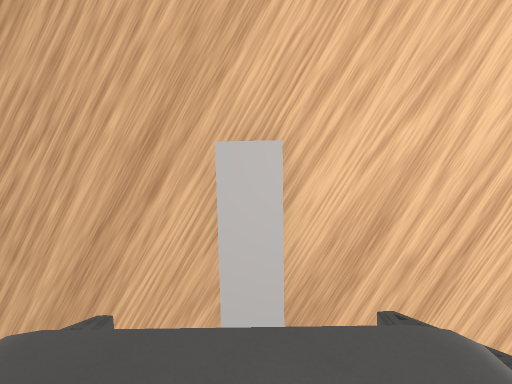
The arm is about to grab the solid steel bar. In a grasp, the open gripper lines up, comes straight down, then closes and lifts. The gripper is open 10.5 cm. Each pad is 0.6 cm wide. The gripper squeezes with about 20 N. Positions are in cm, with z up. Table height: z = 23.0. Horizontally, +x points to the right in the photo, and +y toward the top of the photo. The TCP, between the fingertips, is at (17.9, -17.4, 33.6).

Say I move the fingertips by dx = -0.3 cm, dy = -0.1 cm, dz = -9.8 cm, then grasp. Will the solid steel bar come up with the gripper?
Yes.

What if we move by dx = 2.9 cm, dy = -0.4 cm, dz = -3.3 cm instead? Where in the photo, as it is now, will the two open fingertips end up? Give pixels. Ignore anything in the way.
(202, 296) and (414, 293)

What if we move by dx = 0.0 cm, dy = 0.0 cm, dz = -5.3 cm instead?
(156, 274) and (344, 270)

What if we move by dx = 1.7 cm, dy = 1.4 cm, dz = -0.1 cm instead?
(154, 288) and (419, 283)
